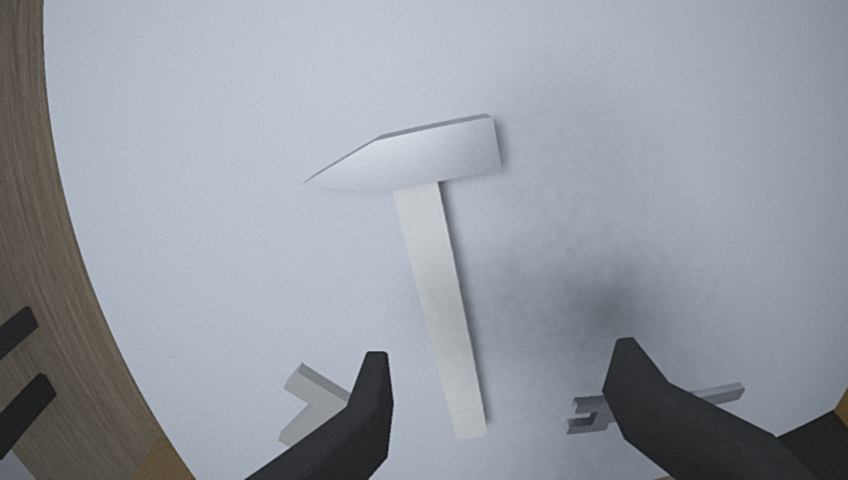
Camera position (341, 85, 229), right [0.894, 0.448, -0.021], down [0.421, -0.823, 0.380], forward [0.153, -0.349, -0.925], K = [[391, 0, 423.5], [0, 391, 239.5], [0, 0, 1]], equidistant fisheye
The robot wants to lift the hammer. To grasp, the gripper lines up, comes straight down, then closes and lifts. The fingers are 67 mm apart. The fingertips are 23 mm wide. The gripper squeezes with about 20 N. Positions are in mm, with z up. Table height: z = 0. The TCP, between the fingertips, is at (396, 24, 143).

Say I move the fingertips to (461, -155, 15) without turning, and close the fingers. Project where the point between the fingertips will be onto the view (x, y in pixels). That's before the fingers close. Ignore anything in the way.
(429, 437)

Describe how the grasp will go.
A finger hits the hammer on the way in.
